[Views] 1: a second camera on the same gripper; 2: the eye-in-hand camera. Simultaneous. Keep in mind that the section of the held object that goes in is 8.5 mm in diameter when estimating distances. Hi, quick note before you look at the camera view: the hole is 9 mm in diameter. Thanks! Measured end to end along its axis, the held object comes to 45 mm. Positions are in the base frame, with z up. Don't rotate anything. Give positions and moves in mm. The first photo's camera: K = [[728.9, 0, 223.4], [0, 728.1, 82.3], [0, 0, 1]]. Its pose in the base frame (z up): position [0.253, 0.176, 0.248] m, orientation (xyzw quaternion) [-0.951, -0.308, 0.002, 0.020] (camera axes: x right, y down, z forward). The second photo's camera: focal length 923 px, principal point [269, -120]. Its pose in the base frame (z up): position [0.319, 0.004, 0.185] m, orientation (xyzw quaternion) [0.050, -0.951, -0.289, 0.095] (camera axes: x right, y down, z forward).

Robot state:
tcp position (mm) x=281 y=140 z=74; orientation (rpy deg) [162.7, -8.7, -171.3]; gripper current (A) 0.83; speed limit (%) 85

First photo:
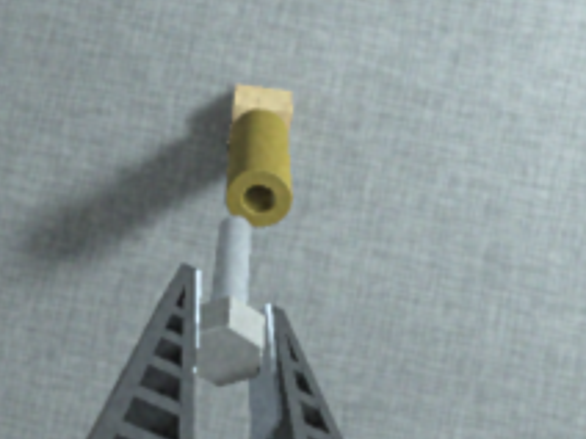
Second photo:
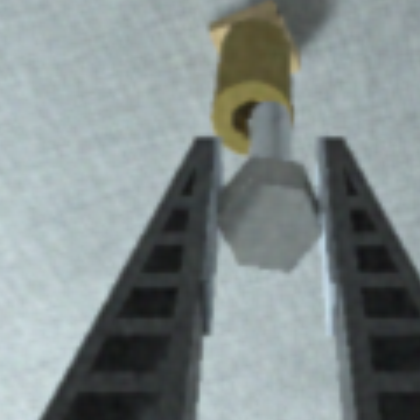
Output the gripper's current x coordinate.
281
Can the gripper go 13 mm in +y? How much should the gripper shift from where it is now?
x=0 y=13 z=0
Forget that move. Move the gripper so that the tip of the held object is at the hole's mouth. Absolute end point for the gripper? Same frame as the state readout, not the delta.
x=283 y=150 z=65
